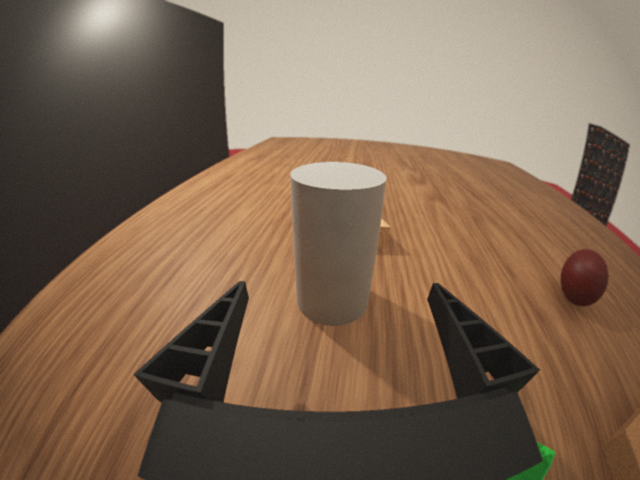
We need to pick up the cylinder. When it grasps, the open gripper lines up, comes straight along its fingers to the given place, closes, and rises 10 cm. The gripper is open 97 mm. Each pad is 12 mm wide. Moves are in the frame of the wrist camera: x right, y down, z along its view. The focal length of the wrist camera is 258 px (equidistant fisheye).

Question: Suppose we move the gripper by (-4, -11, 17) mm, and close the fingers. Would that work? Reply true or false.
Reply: false
